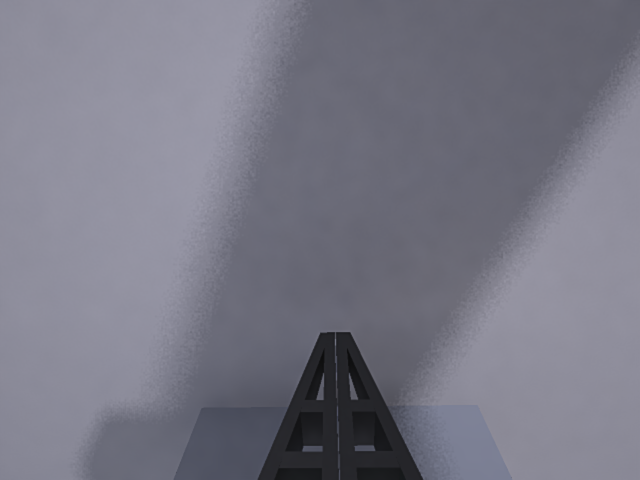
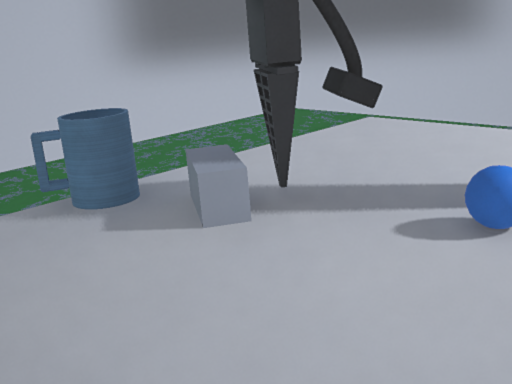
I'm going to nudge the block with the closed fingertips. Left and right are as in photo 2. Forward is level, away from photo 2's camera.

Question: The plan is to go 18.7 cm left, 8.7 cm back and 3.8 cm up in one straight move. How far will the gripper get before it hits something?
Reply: About 3.9 cm
